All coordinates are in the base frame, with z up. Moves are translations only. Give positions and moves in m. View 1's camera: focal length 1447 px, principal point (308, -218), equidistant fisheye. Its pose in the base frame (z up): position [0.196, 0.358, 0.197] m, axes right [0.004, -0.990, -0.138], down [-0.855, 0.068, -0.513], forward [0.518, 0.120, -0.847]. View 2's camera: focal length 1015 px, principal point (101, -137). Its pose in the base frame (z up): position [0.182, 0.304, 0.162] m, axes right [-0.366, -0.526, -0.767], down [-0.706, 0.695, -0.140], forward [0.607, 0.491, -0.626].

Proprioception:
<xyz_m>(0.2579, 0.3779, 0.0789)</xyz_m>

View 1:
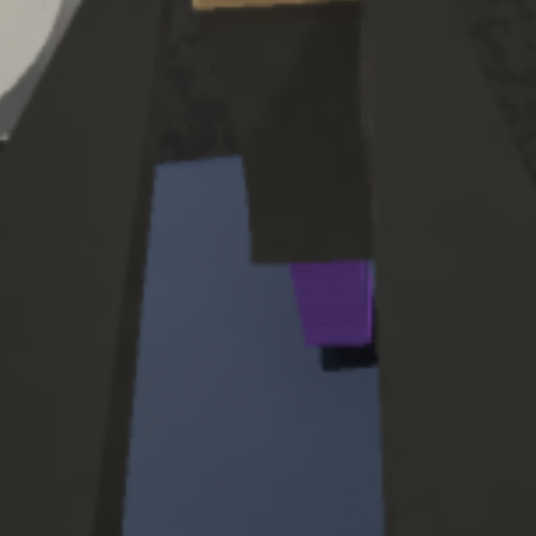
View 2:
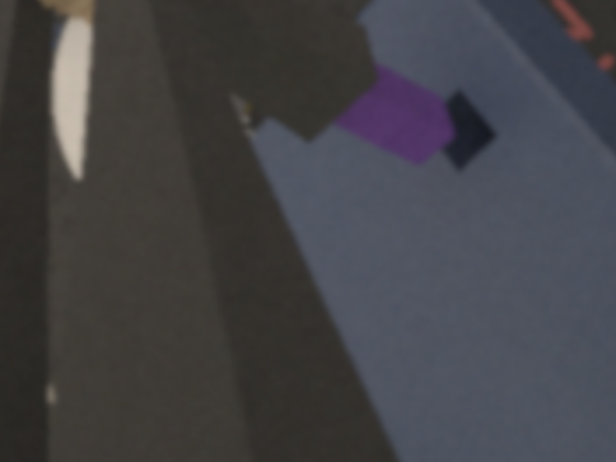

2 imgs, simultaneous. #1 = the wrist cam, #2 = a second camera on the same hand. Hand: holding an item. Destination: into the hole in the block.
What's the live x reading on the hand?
0.2579

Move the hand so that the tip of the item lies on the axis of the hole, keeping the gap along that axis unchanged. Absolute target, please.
(0.2572, 0.3768, 0.0789)

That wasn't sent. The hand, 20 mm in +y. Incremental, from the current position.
(0.0000, 0.0200, 0.0000)
